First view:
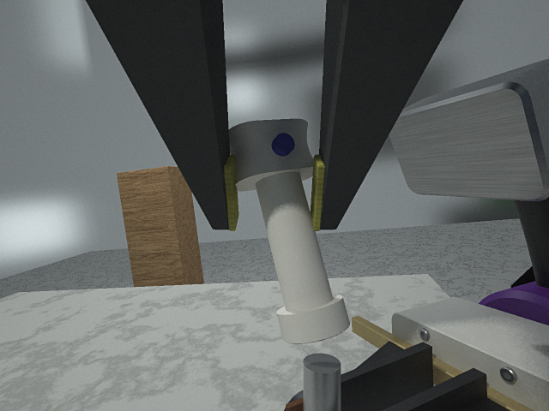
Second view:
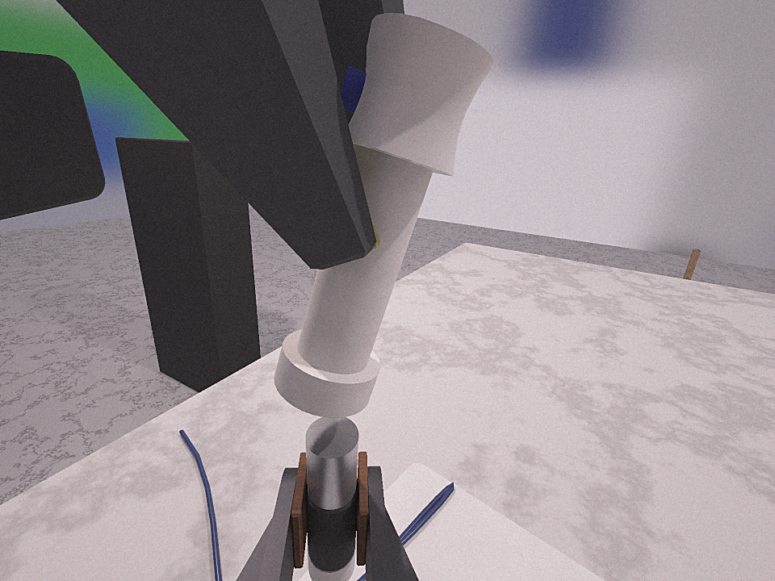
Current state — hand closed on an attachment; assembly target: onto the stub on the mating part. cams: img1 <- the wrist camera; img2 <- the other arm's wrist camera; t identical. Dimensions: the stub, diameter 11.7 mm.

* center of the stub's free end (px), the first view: (321, 362)
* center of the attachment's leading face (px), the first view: (316, 331)
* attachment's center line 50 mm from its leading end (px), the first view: (276, 174)
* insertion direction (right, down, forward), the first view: [0.00, 1.00, 0.01]
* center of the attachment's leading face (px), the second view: (323, 385)
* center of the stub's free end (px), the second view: (332, 435)
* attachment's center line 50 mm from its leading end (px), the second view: (395, 148)
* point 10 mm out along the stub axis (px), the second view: (332, 402)
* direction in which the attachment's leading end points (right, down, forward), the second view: [-0.30, 0.91, 0.29]
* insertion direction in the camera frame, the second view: [-0.07, 0.88, 0.47]
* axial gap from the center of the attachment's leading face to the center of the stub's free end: 11 mm
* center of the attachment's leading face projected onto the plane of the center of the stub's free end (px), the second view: (323, 423)
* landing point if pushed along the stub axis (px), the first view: (316, 368)

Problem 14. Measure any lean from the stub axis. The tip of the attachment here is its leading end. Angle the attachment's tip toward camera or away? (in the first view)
away

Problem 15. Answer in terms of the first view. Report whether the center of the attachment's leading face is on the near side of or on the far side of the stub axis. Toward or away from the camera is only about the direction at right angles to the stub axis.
near side

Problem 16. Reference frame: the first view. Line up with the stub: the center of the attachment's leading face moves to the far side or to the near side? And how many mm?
far side, 4 mm

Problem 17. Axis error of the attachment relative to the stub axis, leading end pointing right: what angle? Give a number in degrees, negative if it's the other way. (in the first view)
15
